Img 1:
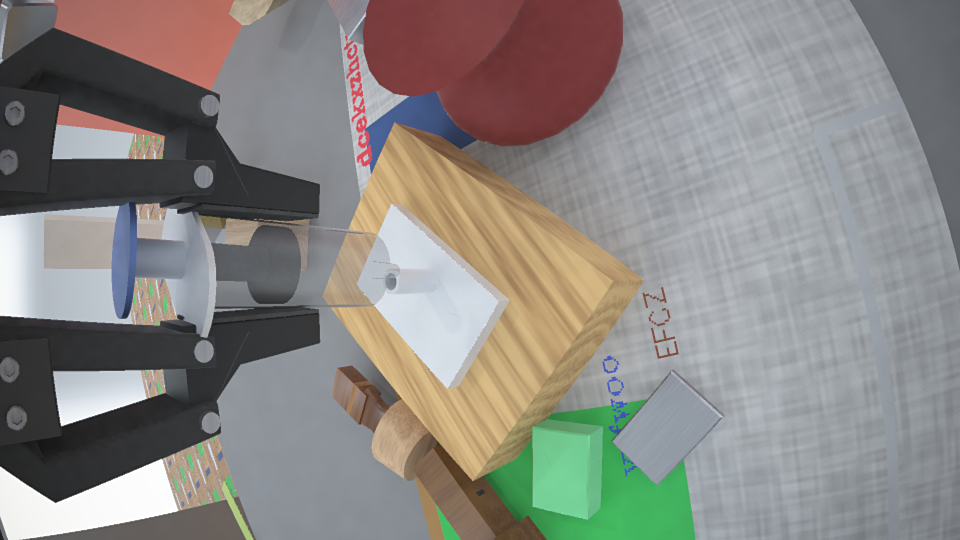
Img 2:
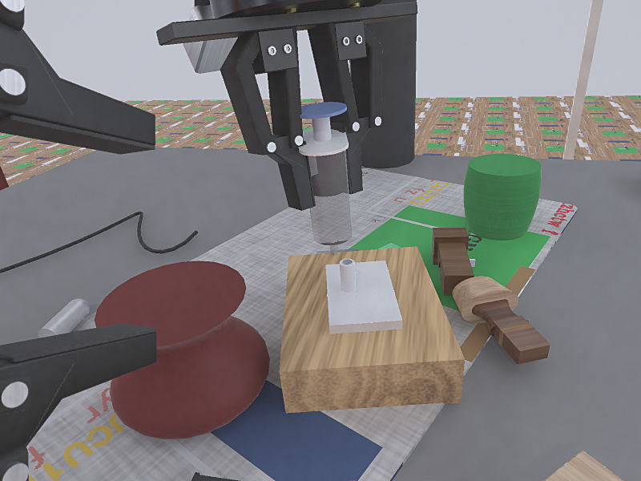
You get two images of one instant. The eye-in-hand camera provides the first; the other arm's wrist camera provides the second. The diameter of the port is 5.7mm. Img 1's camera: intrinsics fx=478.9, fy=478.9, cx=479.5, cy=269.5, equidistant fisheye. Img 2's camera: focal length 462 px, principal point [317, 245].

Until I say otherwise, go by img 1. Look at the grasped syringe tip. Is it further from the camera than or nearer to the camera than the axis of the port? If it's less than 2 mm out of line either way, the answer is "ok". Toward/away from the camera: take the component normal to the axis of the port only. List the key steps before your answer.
Img 1: tip at [395, 270], port at [390, 281]
Img 2: tip at [334, 253], port at [347, 261]
Let g be the gap along the axis, d the offset away from img 1's camera, and s the offset downward in img 1
s ≈ -3.4 mm
In img 1 it looks -1.5 mm out along the axis: 0.75 g + 0.66 d + 0.01 s = -1.5
In img 2 it looks 5.1 mm out along the axis: 0.86 g - 0.4 d + 0.31 s = 5.1
Solving: g = 4.0 mm, d = -6.8 mm
So: Nearer

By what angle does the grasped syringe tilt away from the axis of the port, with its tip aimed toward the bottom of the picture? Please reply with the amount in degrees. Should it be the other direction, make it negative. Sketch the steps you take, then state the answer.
Tip at [395, 270]
50 mm back along its center line: [246, 263]
If it were straight, that would be at [245, 270]
The difference has a component of 6.6 px toward the top of the picture
At about 4.1 px/mm, that's 6.6 / 4.1 = 1.6 mm
Its back end leans asin(1.6 / 50) = 2° that way, so its tip points toward the bottom of the picture
So: 2
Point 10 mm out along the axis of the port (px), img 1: [366, 282]
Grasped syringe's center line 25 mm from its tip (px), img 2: [330, 214]
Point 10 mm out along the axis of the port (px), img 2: [346, 246]
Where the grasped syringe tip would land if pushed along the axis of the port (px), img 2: [335, 259]
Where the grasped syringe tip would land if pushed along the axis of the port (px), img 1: [404, 271]
